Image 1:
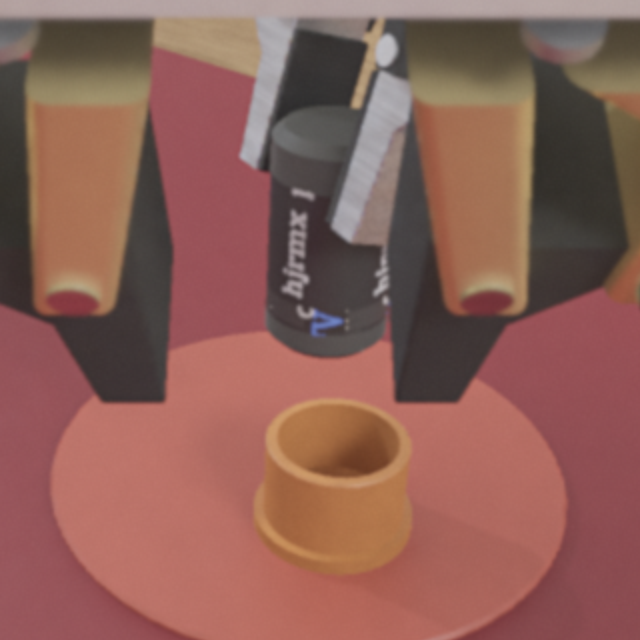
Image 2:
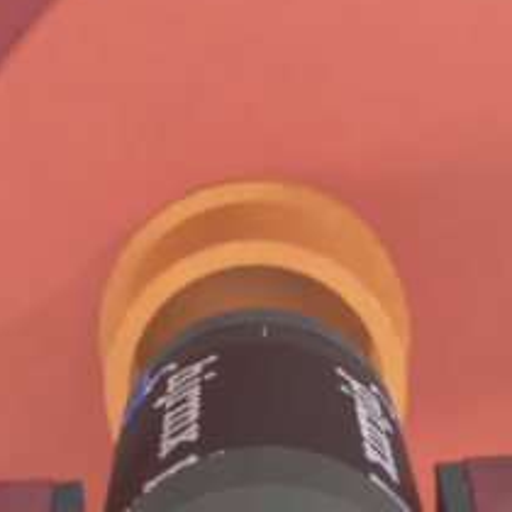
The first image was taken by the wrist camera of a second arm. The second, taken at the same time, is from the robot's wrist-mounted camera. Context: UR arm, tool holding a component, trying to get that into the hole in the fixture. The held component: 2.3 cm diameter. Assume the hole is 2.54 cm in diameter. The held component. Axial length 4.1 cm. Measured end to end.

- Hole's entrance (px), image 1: (338, 439)
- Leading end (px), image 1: (324, 332)
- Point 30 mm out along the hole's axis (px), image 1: (349, 313)
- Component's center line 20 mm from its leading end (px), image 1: (331, 237)
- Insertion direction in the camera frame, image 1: [-0.04, 0.85, 0.52]
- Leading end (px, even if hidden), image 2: (259, 437)
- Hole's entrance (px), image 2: (256, 390)
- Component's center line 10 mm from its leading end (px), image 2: (261, 483)
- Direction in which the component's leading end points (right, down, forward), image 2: [0.02, -0.06, 1.00]
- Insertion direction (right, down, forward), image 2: [0.02, -0.06, 1.00]
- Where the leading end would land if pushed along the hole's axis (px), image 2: (255, 339)
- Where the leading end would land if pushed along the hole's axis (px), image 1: (316, 445)
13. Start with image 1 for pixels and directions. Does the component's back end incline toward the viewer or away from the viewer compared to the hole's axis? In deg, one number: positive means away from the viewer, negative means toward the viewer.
0
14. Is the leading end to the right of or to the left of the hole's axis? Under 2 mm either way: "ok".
Left
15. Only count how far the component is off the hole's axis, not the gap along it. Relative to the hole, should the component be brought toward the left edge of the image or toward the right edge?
It should be brought toward the right edge.
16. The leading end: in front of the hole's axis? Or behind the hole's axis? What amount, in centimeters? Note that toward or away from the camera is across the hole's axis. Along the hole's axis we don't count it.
In front, 0.27 cm
